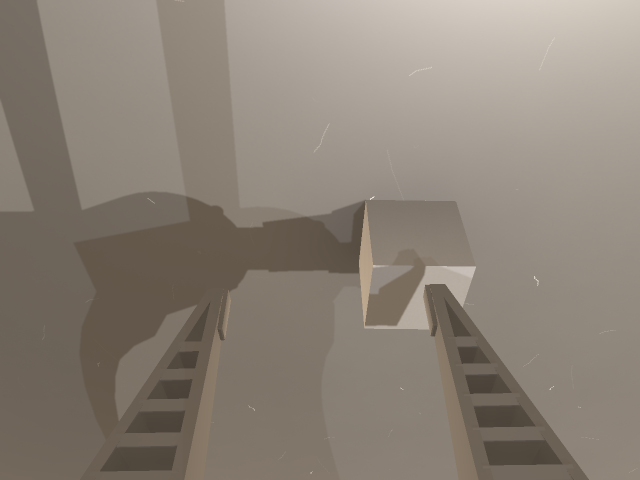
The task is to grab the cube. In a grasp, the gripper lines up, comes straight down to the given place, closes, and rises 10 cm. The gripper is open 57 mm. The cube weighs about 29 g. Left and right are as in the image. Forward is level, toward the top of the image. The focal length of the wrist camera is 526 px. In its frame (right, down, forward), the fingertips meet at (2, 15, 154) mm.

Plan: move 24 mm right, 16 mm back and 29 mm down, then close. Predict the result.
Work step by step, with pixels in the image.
Open fingertips: (311, 259) and (472, 256)
Their height above the table: 12 mm
Way in: clear.
The fingers overlap it by 19 mm from their tips.
Width at the pads: 31 mm
Once gripped, the pads press on it head-on.
Weight: about 29 g
Center of mass: (410, 264), 0 mm horizontally from the middle of where it's gripped
The pads can hold that.
Answer: It's held firmly, and lifts cleanly.

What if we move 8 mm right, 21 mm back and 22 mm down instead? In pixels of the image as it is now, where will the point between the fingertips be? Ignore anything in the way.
(346, 284)

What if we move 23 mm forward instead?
(327, 234)
